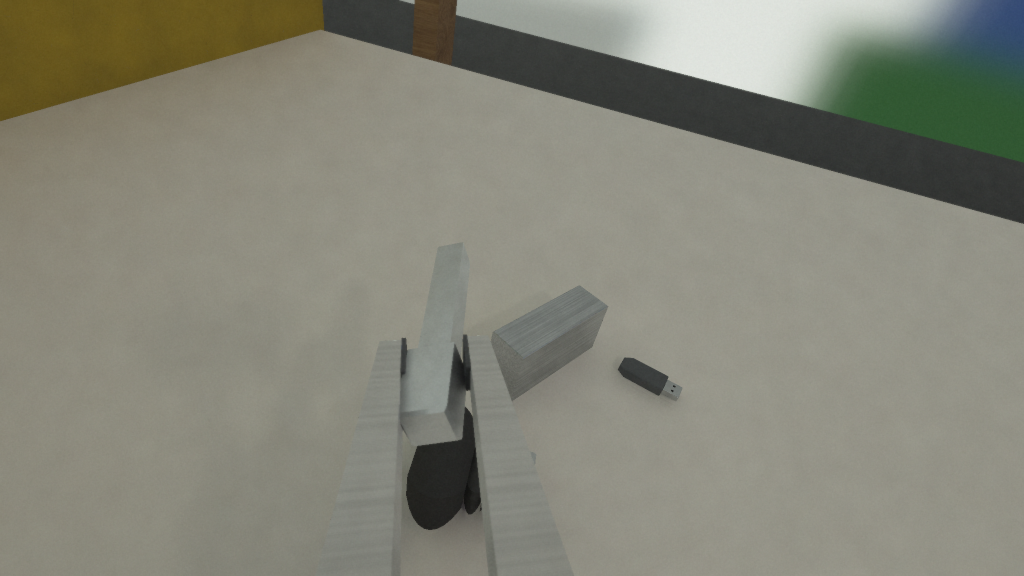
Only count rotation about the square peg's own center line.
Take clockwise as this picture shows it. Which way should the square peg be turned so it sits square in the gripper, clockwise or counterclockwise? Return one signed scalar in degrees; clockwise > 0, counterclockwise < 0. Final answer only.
16.0
